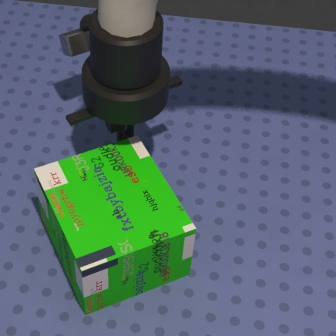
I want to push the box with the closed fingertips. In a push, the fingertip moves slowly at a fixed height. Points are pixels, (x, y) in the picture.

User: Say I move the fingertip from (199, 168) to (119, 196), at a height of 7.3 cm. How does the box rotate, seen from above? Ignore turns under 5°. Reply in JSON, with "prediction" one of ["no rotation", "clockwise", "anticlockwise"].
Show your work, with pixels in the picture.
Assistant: In the picture, it goes mostly left.
The center of mass is at (112, 222). Projected to the push's height, it's at (111, 200).
The push's line passes through the center of mass.
Pushing left, through the center of mass, slides it with almost no turn.
Answer: {"prediction": "no rotation"}
